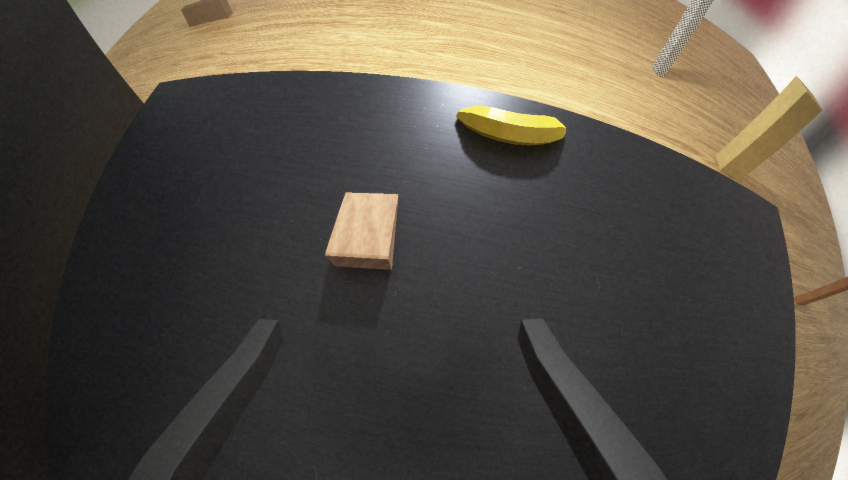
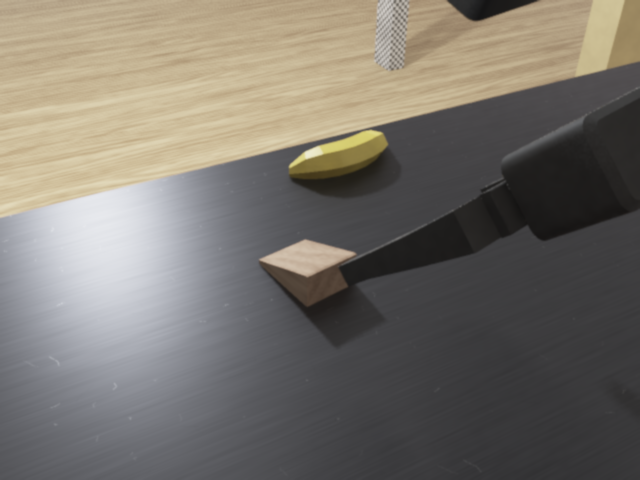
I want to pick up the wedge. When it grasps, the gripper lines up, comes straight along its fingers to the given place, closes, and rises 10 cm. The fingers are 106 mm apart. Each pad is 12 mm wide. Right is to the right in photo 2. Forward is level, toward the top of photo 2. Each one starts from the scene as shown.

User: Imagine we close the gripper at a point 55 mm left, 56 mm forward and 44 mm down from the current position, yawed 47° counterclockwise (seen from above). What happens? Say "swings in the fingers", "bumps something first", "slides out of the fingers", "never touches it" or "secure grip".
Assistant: slides out of the fingers

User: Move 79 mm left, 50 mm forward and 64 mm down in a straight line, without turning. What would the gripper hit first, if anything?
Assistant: The table

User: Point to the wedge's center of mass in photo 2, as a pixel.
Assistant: (312, 268)

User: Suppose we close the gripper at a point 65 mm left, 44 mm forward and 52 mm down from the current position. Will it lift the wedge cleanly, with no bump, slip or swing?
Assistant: Yes

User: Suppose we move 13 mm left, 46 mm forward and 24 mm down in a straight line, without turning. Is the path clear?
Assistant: Yes

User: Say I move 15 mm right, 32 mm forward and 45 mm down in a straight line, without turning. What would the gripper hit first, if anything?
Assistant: Nothing

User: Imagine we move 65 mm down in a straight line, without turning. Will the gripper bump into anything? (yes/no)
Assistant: yes

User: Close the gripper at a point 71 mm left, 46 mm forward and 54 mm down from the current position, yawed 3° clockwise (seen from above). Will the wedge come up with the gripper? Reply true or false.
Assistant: true

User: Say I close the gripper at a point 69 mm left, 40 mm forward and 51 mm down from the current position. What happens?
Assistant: It's held firmly, and lifts cleanly.

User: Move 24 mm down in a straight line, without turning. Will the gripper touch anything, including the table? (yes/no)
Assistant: no

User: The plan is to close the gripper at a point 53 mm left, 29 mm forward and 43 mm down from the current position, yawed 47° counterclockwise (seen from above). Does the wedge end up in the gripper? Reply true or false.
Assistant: false

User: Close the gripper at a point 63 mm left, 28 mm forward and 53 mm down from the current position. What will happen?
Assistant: It's held firmly, and lifts cleanly.

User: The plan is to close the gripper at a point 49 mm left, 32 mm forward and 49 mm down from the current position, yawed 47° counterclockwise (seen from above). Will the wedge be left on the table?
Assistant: Yes.
